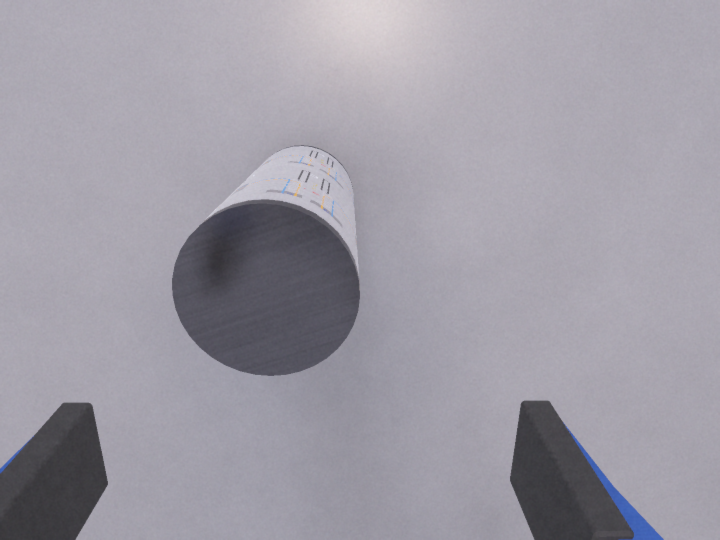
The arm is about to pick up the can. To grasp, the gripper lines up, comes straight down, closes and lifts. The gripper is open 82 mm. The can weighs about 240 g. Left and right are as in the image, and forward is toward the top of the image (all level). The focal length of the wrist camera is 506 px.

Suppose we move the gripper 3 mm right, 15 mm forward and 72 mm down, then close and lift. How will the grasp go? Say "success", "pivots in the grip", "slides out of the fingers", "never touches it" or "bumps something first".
bumps something first

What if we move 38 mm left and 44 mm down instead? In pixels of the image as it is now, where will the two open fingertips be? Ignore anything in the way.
(36, 339) and (332, 339)

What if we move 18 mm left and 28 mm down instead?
(78, 369) and (407, 368)
